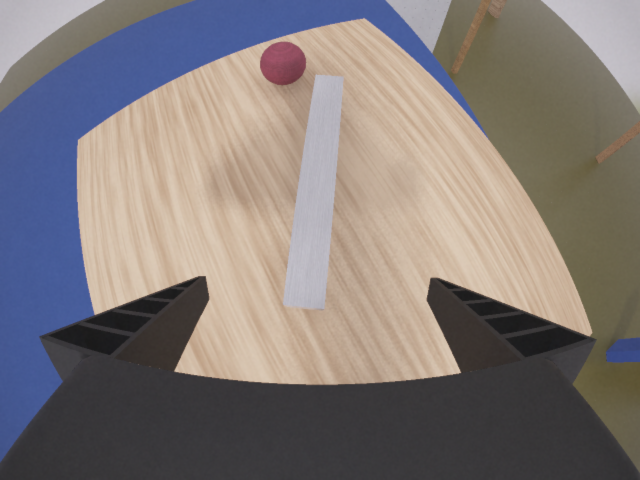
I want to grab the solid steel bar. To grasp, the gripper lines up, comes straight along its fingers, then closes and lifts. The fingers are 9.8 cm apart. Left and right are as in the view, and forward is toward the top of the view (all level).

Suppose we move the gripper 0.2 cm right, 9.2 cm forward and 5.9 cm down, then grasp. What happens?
It's held firmly, and lifts cleanly.

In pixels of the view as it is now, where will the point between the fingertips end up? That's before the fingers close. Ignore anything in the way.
(320, 172)

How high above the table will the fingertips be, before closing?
1.4 cm

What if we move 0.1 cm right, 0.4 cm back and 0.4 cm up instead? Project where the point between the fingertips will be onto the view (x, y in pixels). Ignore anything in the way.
(321, 298)

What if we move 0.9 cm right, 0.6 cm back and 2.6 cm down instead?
(335, 308)

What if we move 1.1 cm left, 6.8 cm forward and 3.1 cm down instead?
(299, 182)

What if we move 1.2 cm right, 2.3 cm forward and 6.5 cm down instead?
(335, 266)

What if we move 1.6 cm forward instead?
(318, 253)

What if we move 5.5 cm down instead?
(318, 301)

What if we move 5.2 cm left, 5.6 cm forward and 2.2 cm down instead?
(227, 195)

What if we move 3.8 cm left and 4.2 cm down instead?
(253, 298)
